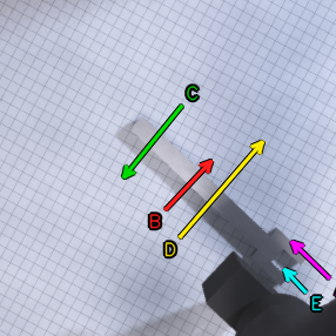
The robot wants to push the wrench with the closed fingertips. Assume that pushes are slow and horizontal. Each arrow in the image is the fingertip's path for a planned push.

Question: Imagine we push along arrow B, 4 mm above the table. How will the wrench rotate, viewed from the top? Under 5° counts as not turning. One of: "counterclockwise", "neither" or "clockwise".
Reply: clockwise
